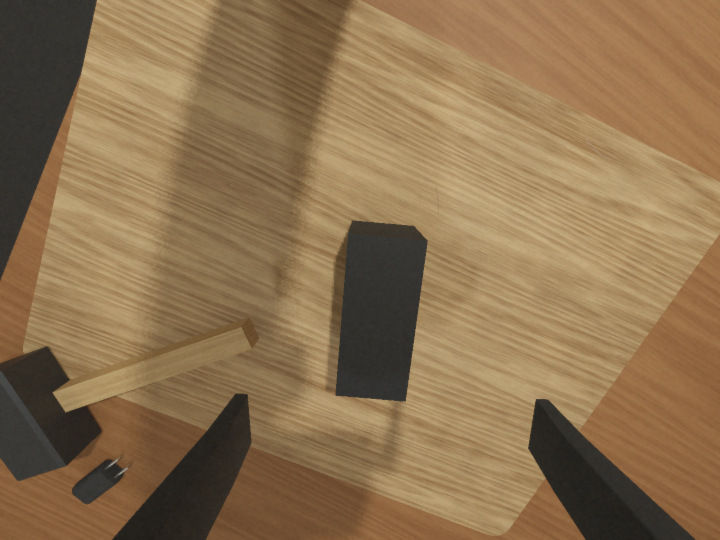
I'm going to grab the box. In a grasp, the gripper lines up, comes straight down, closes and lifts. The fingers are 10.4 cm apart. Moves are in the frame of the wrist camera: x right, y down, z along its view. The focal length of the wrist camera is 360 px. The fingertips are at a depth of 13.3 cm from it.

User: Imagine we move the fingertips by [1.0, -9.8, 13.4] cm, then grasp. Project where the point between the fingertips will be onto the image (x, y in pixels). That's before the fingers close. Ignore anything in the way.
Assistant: [388, 213]

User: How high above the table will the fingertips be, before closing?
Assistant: 3.3 cm

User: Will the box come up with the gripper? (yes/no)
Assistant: no

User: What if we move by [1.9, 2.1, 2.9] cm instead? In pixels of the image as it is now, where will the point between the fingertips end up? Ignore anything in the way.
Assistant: [427, 441]

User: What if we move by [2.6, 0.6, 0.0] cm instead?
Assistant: [461, 437]

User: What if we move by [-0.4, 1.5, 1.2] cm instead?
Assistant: [376, 446]

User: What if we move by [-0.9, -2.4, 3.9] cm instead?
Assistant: [365, 336]
